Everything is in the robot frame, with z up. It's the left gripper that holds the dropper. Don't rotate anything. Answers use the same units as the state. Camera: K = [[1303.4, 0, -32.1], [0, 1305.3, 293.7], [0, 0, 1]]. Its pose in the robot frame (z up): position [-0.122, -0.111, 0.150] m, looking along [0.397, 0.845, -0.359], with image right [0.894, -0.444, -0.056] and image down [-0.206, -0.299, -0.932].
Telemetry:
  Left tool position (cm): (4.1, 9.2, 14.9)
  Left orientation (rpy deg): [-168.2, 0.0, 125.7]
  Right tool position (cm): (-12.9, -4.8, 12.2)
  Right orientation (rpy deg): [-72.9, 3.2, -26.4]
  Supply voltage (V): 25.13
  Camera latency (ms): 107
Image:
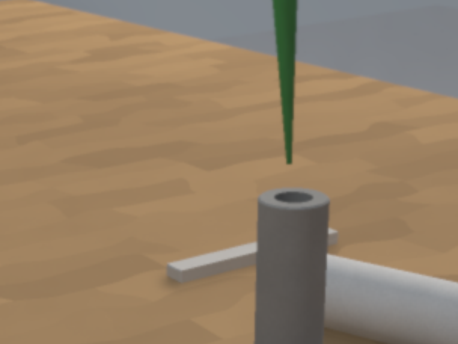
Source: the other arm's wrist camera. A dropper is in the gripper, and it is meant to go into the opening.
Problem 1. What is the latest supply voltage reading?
25.13 V

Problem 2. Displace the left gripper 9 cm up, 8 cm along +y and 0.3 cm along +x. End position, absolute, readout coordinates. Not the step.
(4.4, 17.2, 23.9)

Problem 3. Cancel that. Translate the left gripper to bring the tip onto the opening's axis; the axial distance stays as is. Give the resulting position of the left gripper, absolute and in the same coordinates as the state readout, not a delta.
(4.4, 9.4, 14.9)
